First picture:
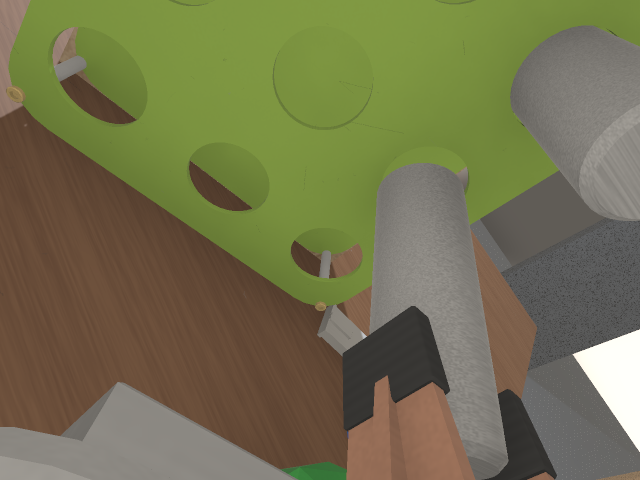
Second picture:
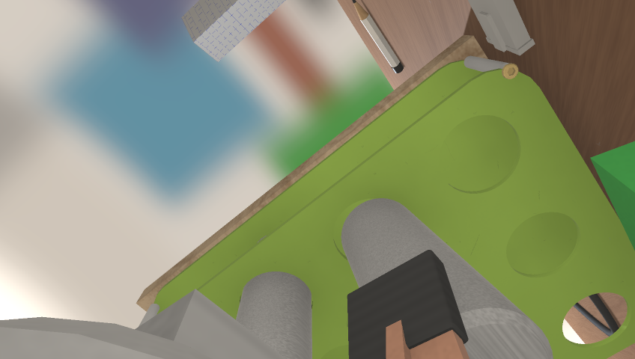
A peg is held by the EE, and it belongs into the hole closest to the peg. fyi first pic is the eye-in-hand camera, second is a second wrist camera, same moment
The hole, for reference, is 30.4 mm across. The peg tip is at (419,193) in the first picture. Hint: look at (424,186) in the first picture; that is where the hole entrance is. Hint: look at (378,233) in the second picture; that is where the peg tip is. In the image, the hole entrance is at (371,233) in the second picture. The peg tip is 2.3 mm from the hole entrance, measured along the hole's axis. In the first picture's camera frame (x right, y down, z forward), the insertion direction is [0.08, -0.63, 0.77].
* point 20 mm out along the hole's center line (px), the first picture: (432,219)
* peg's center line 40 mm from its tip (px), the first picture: (424,288)
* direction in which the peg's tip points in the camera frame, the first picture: [0.12, -0.75, 0.65]
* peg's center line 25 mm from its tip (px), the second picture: (395,259)
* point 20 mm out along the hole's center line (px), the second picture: (380,261)
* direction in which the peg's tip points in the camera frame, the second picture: [-0.11, -0.20, 0.97]
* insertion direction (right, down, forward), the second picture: [-0.04, -0.36, 0.93]
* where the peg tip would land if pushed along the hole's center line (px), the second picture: (377,230)
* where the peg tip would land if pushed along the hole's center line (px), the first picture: (418,189)

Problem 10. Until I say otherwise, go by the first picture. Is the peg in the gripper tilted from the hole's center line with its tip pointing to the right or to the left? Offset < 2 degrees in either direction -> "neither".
right

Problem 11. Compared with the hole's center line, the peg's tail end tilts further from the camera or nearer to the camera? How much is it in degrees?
further, 8.2 degrees

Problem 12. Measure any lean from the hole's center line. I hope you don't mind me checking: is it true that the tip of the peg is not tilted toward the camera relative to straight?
No
